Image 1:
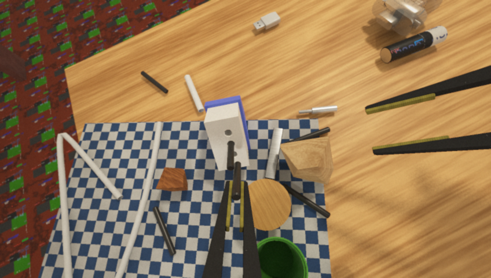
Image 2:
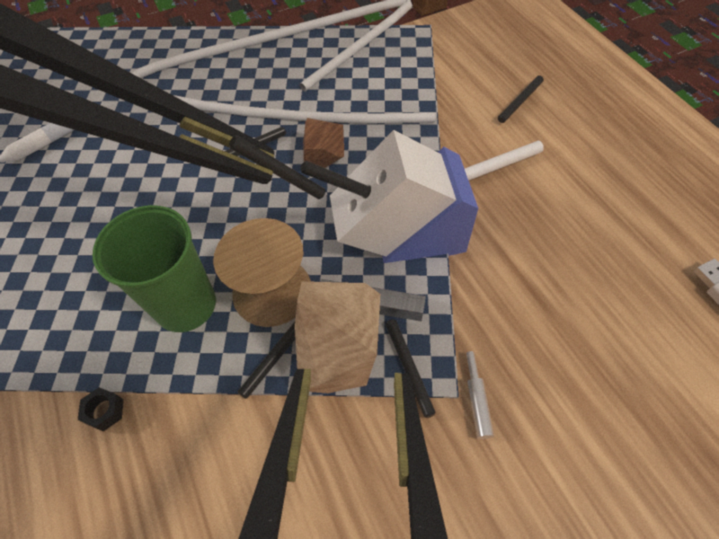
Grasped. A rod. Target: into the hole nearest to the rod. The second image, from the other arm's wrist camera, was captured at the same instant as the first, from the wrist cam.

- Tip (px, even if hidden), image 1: [237, 164]
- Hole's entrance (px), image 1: [233, 154]
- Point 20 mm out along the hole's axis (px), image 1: [233, 167]
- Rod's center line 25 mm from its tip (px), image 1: [237, 178]
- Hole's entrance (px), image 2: [352, 205]
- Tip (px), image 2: [321, 194]
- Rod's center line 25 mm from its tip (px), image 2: [281, 170]
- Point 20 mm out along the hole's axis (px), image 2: [318, 192]
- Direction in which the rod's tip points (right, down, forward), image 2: [0.63, 0.29, 0.72]
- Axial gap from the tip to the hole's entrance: 21.4 mm
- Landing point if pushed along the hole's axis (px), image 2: [358, 207]
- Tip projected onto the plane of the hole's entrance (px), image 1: [237, 150]

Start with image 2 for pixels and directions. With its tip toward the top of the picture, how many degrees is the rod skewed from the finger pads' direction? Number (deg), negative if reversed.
0

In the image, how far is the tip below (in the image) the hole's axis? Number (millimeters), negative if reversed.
0.1

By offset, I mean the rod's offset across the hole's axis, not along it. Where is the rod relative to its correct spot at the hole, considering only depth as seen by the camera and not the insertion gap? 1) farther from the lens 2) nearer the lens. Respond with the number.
2

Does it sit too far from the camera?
No.

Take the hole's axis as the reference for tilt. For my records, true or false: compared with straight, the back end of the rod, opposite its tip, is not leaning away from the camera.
True

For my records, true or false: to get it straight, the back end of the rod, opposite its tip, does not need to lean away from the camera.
False

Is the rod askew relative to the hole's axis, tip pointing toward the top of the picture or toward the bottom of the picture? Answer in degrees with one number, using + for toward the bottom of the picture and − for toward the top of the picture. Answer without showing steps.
8

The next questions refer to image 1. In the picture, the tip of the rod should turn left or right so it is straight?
left

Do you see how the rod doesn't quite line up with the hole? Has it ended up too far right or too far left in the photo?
It's ended up too far right.

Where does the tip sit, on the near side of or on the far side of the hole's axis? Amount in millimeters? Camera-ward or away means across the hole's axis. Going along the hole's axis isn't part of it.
4.6 mm to the near side

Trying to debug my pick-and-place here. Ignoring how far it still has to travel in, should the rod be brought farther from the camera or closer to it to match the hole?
Farther
